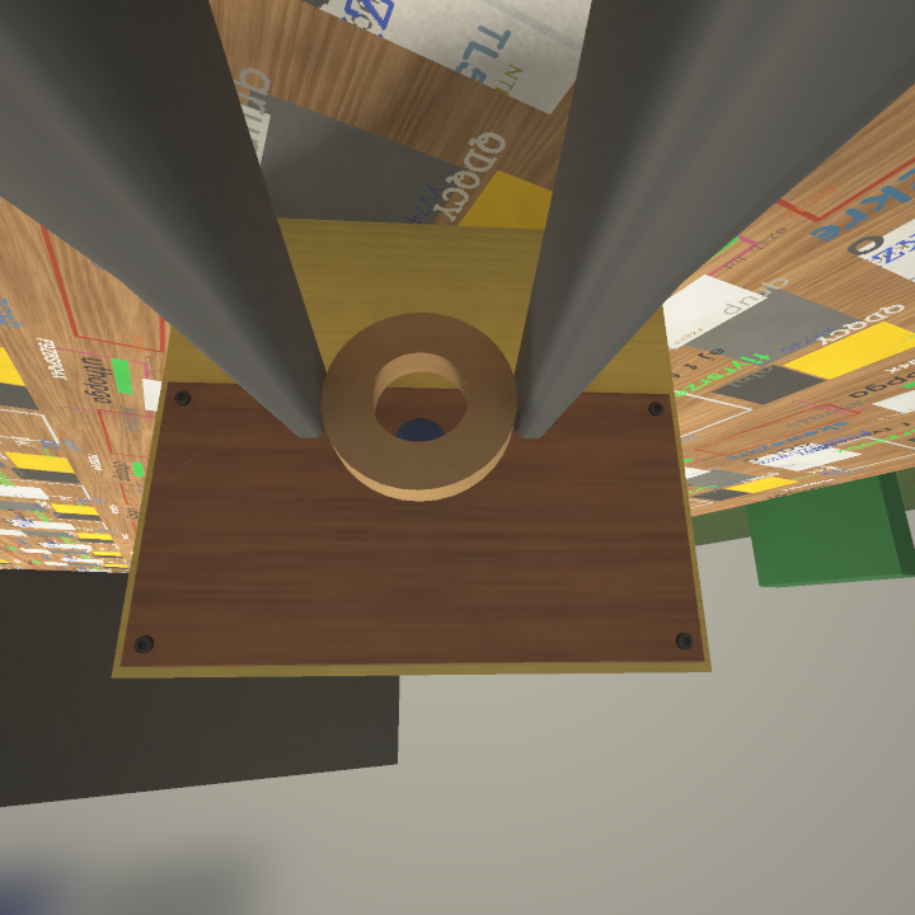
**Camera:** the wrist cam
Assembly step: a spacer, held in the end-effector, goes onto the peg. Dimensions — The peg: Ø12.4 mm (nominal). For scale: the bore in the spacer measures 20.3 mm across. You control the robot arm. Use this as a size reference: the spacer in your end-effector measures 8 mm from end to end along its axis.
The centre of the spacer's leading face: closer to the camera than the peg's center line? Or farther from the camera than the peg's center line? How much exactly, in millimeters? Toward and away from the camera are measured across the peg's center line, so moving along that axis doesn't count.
3 mm farther

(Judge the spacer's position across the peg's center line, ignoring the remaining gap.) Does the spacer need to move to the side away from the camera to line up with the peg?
No

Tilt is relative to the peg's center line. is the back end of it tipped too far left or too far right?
left

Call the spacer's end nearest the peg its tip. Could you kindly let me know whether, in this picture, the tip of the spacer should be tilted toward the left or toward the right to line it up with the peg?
The tip should be tilted toward the left.
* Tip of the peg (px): (420, 439)
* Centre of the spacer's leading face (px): (421, 412)
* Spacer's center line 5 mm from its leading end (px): (420, 402)
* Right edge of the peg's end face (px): (438, 440)
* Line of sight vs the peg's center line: 19°
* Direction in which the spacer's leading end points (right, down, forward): [-0.01, 0.35, 0.94]
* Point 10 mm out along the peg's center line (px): (420, 424)
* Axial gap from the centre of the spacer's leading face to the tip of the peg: 10 mm
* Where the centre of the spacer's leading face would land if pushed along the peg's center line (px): (421, 428)
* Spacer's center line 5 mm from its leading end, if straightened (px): (421, 403)
